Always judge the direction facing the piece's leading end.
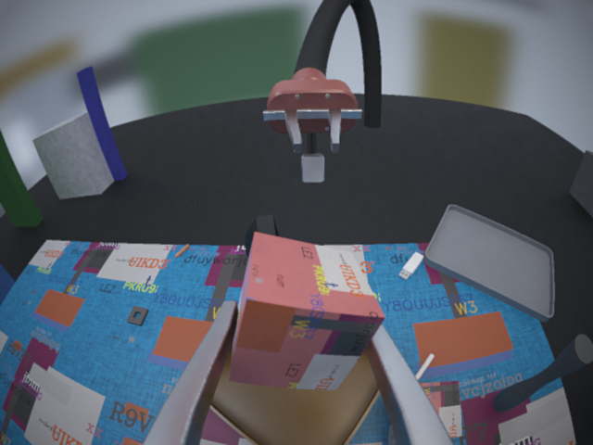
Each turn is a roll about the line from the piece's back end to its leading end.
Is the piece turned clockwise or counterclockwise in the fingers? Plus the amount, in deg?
Counterclockwise, 16°

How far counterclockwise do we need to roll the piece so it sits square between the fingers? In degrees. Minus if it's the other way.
-16
